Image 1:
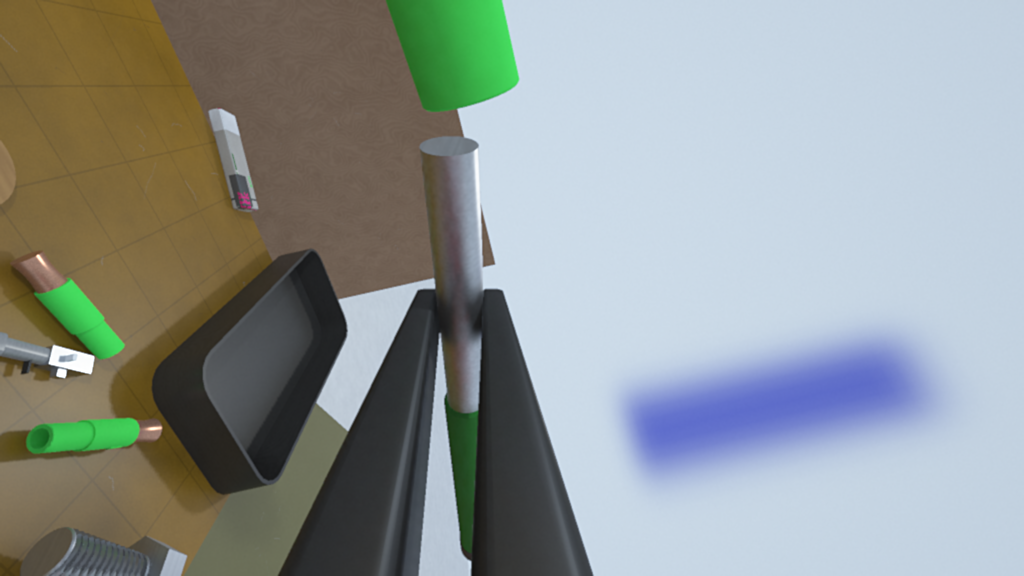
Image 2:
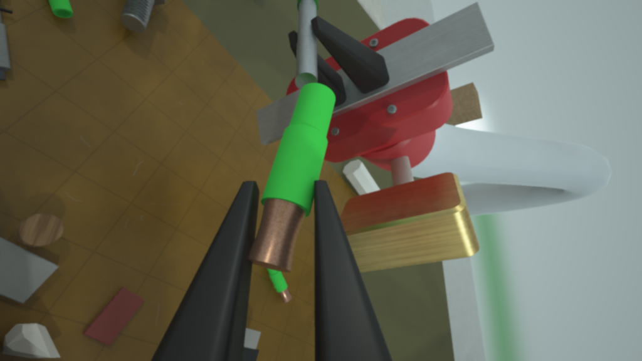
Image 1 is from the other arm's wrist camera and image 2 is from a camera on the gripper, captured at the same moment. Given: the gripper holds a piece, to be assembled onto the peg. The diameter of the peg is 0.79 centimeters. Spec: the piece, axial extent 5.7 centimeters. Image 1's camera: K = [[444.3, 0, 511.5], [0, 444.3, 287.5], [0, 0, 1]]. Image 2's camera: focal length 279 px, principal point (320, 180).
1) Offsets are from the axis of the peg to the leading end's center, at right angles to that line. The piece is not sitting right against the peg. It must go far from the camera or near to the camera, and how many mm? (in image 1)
Far from the camera, by 2.6 mm.

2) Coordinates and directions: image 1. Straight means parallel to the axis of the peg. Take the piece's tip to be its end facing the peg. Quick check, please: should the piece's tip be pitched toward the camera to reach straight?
No

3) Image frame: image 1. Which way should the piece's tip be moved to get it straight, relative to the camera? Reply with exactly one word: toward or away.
away

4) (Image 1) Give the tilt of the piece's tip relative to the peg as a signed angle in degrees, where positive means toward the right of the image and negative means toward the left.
+15°

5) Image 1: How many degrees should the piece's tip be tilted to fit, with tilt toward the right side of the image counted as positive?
-15°

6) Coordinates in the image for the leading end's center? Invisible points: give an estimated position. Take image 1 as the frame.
(471, 95)

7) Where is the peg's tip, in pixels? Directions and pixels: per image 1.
(449, 145)

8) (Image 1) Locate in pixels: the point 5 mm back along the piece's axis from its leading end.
(458, 49)

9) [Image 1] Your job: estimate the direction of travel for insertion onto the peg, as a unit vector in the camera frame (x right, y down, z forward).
[-0.01, 0.80, 0.59]

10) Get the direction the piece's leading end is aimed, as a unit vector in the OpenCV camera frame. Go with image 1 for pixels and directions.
[0.24, 0.79, 0.56]

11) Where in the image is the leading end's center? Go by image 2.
(318, 95)

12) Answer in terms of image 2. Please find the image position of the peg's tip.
(306, 82)

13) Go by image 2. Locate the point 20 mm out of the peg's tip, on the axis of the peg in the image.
(305, 123)

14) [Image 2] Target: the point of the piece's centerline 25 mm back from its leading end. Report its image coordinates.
(299, 158)

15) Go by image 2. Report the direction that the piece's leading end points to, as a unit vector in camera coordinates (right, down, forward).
[0.21, -0.88, 0.43]

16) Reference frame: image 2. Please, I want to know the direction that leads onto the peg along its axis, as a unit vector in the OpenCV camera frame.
[-0.02, -0.85, 0.53]

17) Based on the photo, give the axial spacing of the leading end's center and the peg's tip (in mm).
7.0

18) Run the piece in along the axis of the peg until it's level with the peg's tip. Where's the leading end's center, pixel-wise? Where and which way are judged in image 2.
(317, 82)

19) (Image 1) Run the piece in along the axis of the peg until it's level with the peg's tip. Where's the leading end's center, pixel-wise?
(473, 151)
